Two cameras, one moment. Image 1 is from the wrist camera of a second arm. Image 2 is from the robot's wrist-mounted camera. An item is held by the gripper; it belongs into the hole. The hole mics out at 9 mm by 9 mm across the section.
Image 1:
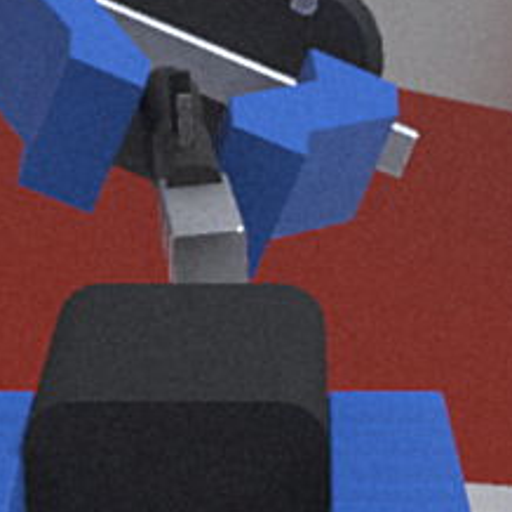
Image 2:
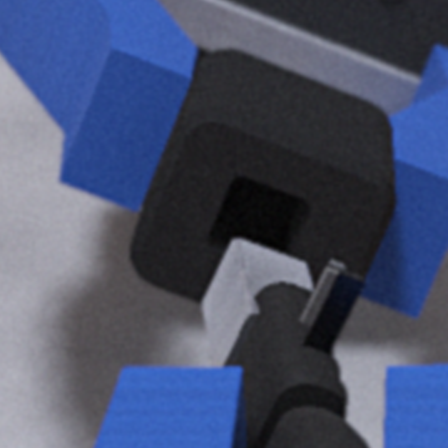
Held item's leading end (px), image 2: (254, 284)
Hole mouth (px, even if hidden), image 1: (199, 378)
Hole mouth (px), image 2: (258, 225)
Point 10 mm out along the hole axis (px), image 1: (204, 331)
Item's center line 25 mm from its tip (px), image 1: (186, 181)
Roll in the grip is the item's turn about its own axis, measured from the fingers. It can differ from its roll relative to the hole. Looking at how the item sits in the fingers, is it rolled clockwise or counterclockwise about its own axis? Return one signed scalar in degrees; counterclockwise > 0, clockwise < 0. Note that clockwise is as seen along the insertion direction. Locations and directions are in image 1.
-26.5
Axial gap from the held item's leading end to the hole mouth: 21 mm
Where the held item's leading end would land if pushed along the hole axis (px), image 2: (265, 207)
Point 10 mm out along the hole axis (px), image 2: (253, 260)
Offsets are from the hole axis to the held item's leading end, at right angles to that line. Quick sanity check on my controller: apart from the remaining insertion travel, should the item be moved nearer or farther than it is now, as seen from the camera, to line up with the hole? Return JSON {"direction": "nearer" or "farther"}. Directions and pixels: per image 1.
{"direction": "farther"}
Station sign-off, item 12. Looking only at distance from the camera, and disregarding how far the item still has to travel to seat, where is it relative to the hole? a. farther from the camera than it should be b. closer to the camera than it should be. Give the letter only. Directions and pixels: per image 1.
b
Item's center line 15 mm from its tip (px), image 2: (271, 357)
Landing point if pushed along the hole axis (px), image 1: (200, 357)
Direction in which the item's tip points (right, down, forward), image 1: [0.16, 0.33, -0.93]
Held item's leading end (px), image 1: (210, 266)
